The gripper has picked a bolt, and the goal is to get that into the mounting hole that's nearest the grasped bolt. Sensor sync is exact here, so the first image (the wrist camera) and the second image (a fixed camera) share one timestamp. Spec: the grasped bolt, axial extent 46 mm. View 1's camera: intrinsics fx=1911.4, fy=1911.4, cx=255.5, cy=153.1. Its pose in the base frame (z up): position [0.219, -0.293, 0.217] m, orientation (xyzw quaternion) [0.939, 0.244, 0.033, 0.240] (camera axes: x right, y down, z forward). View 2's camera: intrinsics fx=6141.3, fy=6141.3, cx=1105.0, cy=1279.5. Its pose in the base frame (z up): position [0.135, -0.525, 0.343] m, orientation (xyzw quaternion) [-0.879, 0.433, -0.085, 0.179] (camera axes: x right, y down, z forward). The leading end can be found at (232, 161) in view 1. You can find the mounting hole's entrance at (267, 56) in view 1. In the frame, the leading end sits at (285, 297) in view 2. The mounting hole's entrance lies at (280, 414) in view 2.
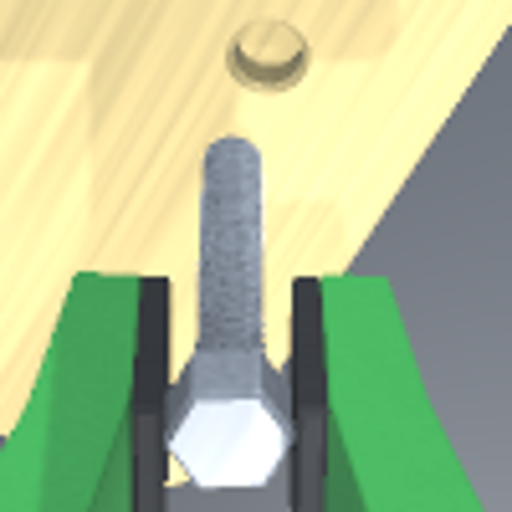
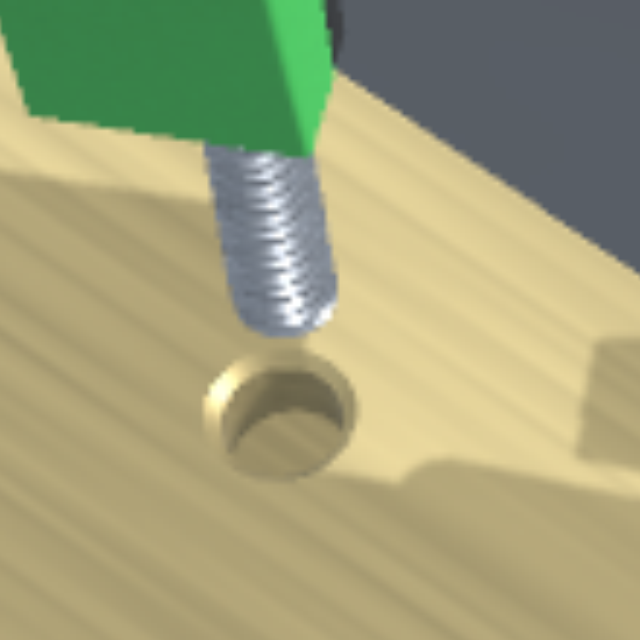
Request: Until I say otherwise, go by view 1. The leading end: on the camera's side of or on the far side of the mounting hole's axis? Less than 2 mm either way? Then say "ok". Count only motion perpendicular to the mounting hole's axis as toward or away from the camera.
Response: far side

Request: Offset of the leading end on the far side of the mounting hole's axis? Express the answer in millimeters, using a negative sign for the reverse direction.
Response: 3.5

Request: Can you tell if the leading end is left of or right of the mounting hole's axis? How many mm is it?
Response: left, 2.2 mm

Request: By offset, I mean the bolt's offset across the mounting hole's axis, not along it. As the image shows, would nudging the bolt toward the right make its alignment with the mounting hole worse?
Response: No

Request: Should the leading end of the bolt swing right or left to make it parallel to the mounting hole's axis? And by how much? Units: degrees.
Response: right, 3°

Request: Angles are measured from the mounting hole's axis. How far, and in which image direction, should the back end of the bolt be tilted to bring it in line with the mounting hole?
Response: 3° to the left
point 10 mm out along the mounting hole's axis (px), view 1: (262, 98)
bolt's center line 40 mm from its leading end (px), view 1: (229, 400)
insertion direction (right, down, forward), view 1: [0.05, -0.47, 0.88]
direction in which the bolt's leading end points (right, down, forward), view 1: [-0.01, -0.48, 0.88]
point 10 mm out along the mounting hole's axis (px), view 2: (257, 322)
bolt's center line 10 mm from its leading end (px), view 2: (265, 189)
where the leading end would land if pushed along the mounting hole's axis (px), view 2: (324, 460)
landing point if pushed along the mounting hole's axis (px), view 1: (243, 83)
